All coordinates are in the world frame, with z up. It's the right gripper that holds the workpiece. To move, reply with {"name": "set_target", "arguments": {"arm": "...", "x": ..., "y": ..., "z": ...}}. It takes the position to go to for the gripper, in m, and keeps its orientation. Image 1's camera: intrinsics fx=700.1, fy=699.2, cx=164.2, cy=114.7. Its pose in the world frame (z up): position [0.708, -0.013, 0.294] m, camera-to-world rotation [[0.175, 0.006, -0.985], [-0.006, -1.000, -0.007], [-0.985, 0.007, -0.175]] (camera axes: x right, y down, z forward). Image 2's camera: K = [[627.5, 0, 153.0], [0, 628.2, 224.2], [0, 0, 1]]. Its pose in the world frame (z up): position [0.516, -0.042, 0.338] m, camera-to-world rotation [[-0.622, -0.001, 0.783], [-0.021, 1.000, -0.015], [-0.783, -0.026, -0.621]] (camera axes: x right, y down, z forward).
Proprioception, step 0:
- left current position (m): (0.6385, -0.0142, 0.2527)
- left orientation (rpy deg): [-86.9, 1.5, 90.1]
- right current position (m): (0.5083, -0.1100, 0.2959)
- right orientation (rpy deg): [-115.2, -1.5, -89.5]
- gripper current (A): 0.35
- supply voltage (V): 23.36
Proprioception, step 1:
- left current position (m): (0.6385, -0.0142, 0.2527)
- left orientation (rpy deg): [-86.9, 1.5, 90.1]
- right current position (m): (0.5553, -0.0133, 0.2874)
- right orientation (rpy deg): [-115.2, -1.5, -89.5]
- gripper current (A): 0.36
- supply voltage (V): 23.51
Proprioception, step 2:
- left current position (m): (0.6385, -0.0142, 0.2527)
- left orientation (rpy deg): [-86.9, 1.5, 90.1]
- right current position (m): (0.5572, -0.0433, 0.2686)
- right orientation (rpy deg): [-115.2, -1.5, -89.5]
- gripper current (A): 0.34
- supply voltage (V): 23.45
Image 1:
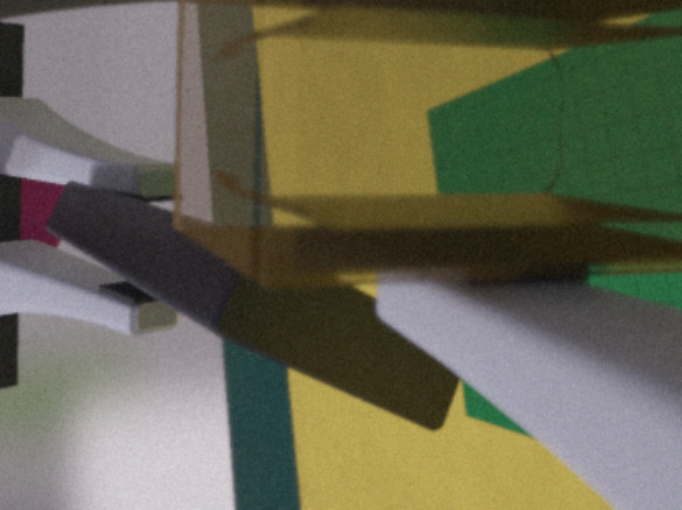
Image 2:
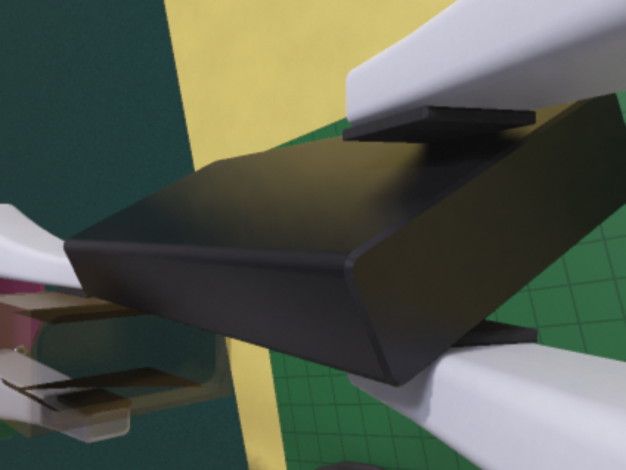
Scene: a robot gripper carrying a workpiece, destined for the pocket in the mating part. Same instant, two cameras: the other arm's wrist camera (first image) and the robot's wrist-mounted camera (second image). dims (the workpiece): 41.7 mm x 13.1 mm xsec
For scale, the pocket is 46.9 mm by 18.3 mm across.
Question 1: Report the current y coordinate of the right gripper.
-0.0433
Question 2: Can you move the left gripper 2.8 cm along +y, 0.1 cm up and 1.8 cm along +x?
{"name": "set_target", "arguments": {"arm": "left", "x": 0.6565, "y": 0.0138, "z": 0.2537}}
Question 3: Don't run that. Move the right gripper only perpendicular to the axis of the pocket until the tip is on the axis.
{"name": "set_target", "arguments": {"arm": "right", "x": 0.5571, "y": -0.0137, "z": 0.2673}}
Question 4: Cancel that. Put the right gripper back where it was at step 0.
{"name": "set_target", "arguments": {"arm": "right", "x": 0.5083, "y": -0.1100, "z": 0.2959}}
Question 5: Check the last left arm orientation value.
[-86.9, 1.5, 90.1]
